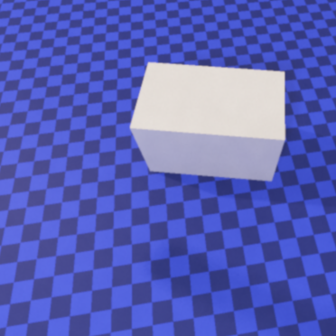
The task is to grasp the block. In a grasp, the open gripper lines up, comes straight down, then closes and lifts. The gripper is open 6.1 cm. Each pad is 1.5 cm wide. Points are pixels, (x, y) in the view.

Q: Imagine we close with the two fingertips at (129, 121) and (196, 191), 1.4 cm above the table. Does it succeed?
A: No
